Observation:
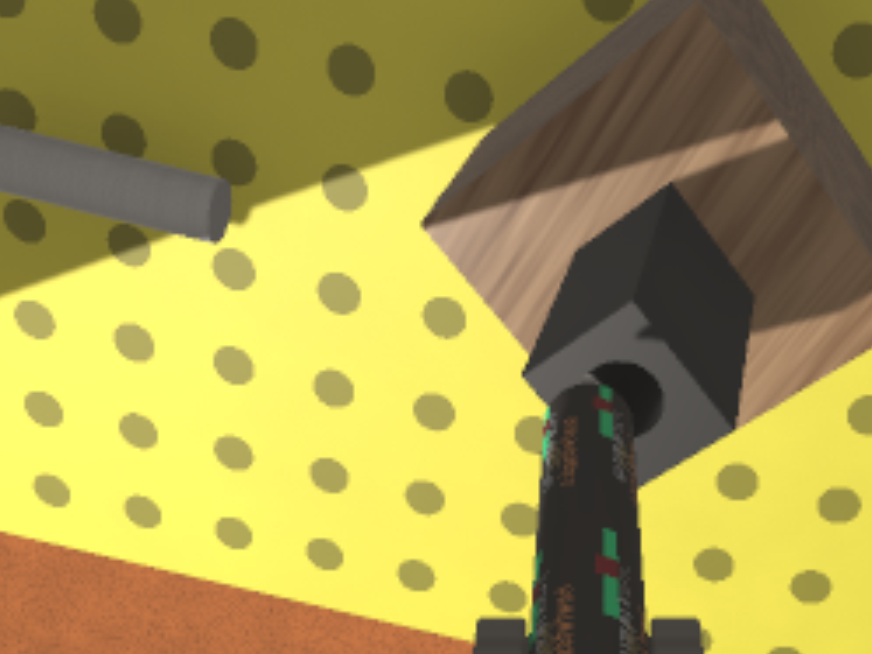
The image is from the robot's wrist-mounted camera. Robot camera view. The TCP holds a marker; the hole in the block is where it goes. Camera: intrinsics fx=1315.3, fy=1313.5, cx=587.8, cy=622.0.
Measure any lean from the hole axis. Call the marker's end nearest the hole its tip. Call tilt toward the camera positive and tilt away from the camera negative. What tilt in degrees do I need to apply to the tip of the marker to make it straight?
+6°

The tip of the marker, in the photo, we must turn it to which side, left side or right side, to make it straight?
right

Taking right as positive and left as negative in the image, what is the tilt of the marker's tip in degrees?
-8°

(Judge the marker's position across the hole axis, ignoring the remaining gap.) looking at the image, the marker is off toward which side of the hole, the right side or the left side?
the left side

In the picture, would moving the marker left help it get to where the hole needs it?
No

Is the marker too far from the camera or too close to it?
Too close to the camera, by 9.2 mm.

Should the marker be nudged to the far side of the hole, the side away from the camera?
Yes
